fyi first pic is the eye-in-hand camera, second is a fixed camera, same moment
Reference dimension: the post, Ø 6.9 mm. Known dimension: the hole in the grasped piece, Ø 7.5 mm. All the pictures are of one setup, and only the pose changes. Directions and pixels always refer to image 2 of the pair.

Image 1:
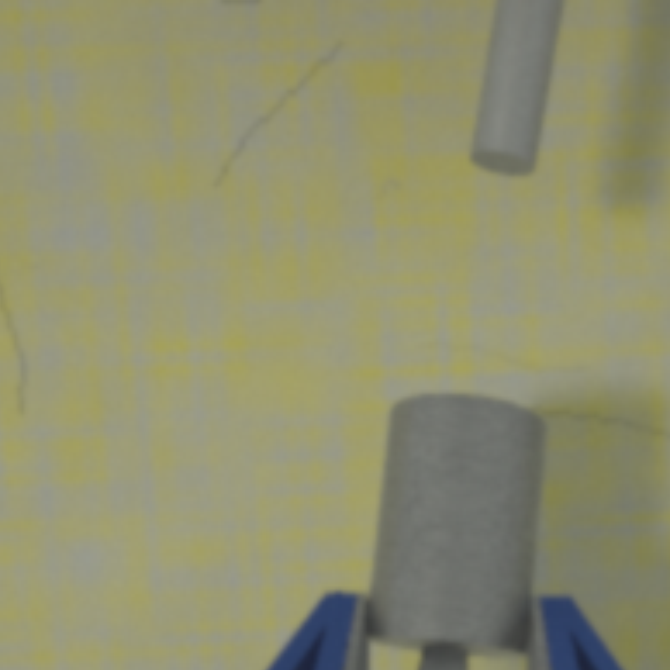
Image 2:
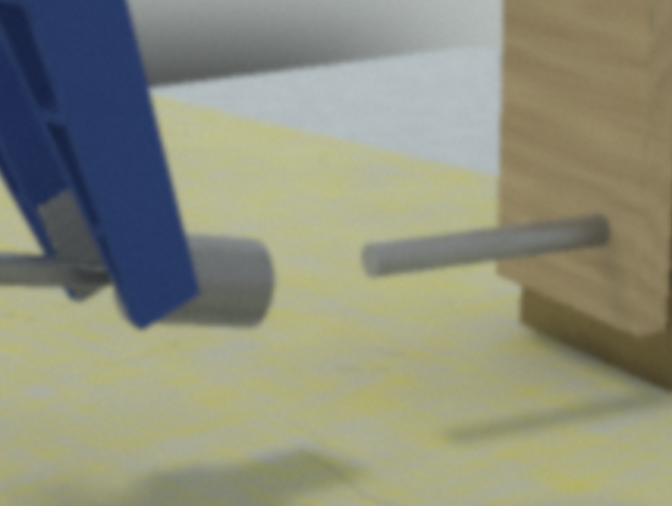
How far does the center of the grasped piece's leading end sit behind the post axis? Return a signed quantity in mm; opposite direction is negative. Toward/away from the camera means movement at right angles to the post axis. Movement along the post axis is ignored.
-1
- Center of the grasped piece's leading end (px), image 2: (251,283)
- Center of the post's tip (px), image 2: (369,260)
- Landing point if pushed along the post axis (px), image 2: (372,267)

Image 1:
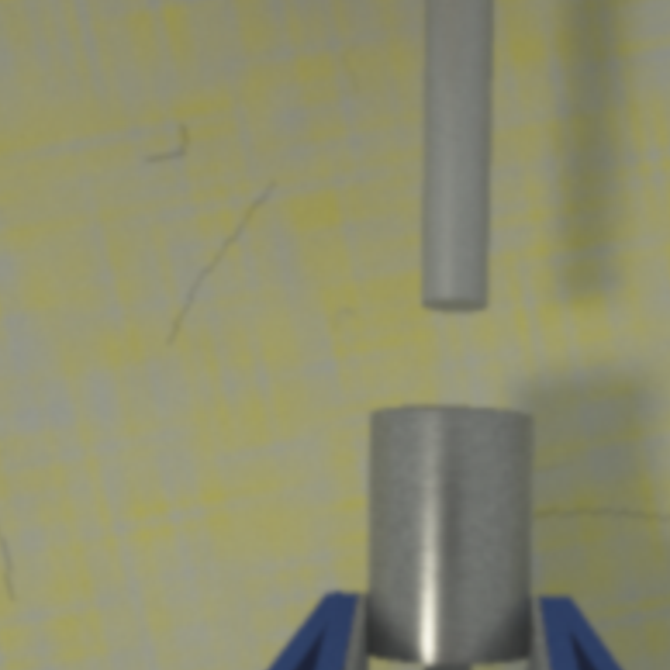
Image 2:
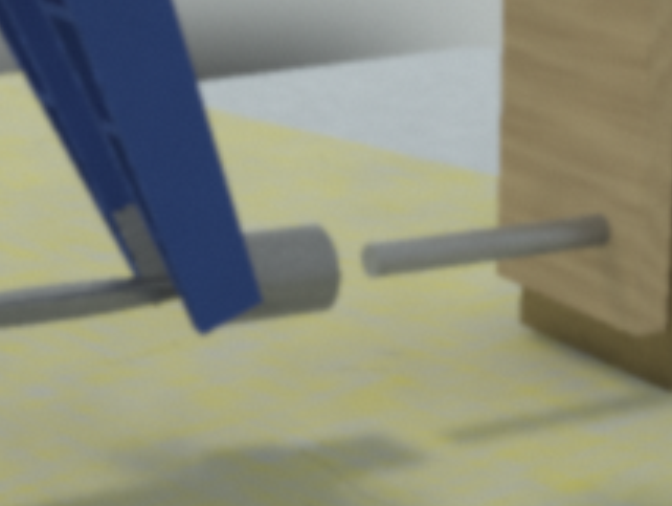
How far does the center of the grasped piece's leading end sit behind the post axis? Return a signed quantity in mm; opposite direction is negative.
0
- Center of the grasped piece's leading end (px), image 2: (320,267)
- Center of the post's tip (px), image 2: (369,260)
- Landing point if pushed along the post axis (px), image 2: (369,260)

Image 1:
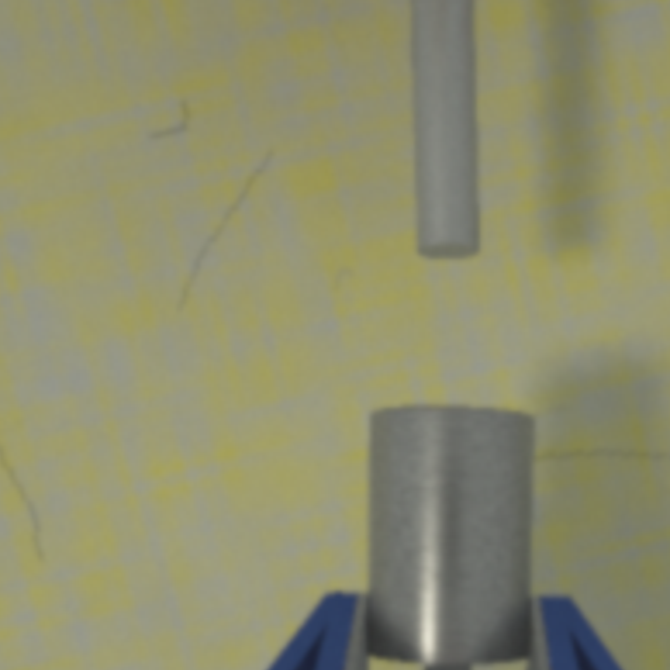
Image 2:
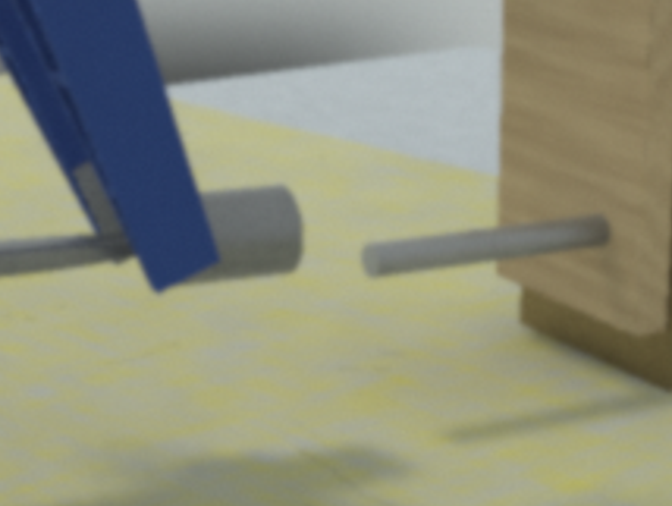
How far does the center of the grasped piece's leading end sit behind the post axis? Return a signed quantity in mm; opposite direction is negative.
-2
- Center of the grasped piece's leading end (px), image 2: (285,229)
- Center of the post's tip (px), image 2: (369,260)
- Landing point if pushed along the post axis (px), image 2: (370,218)

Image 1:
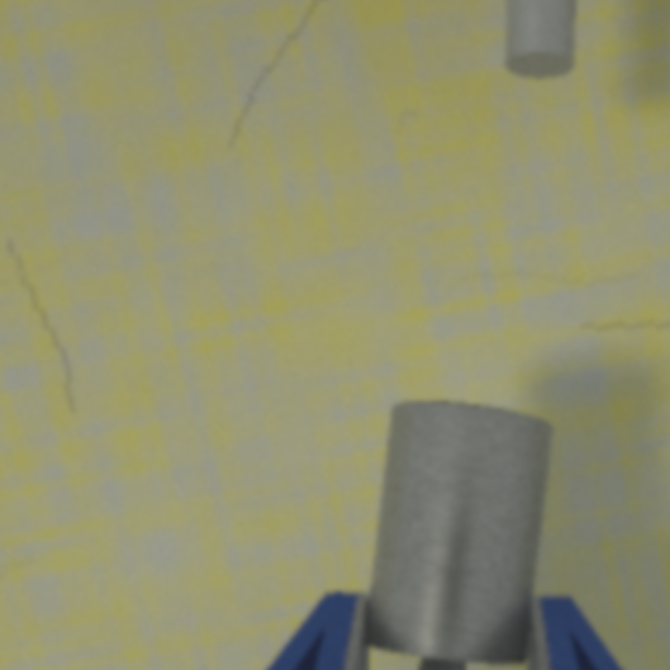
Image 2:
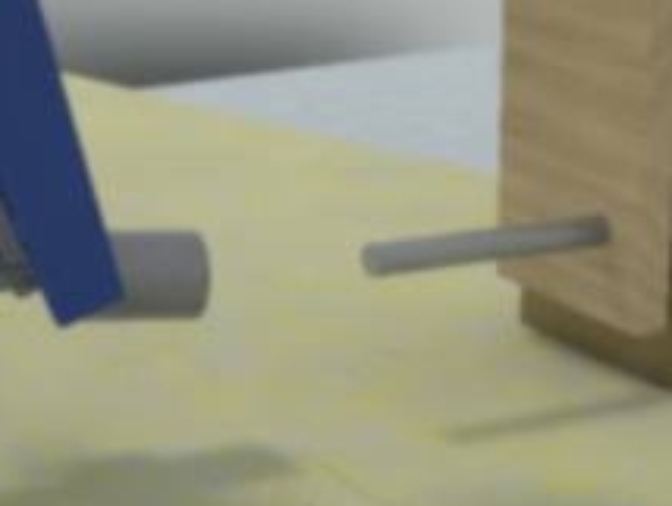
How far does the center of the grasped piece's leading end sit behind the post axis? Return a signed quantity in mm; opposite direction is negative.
+6
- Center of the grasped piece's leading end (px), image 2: (196,274)
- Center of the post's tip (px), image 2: (369,260)
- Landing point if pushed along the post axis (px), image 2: (355,253)

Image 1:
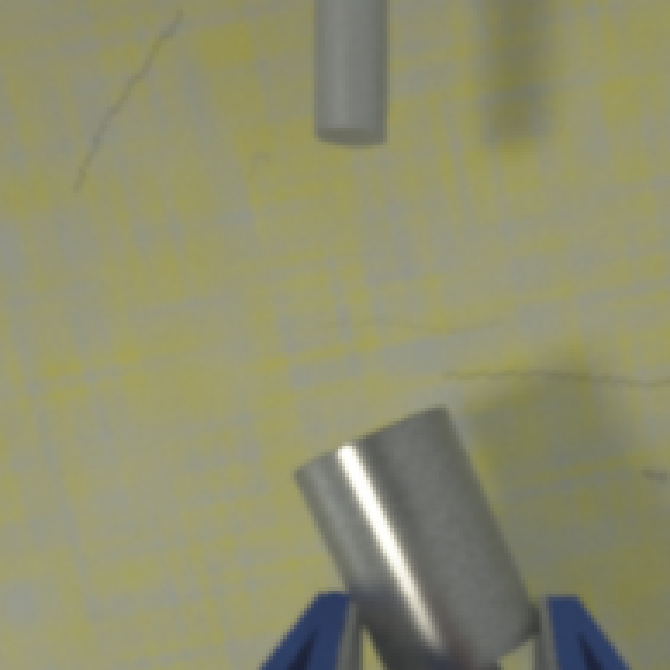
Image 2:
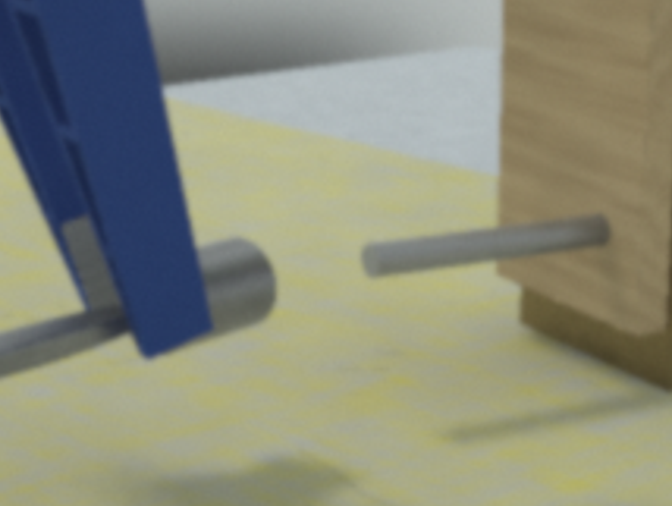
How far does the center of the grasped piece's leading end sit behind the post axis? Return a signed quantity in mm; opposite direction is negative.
-2
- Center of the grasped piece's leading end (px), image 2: (242,281)
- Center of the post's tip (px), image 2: (369,260)
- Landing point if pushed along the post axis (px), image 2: (374,263)

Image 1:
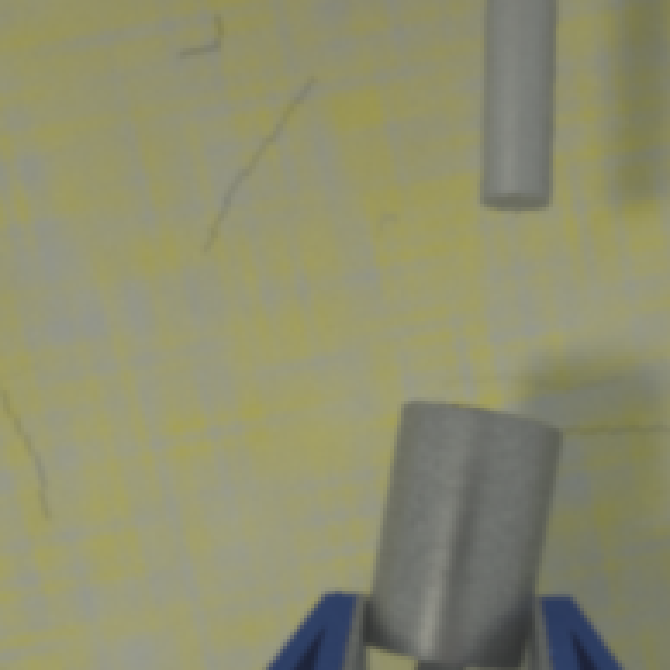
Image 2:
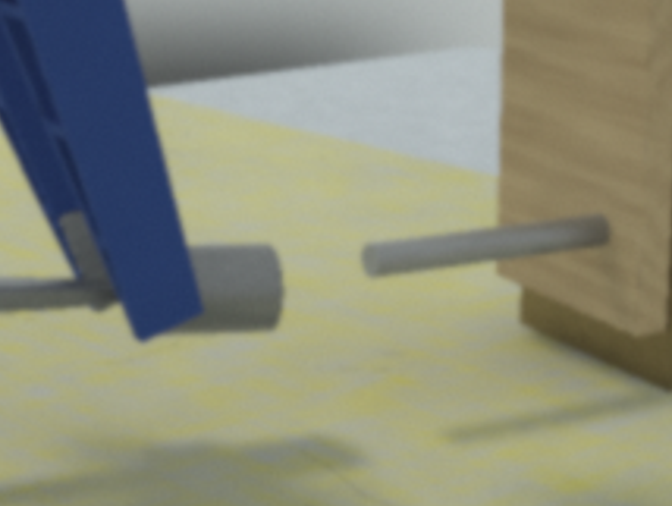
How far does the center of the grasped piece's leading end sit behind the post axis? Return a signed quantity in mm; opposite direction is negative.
+4
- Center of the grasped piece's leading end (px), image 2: (270,287)
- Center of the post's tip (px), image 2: (369,260)
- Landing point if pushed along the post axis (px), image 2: (363,274)
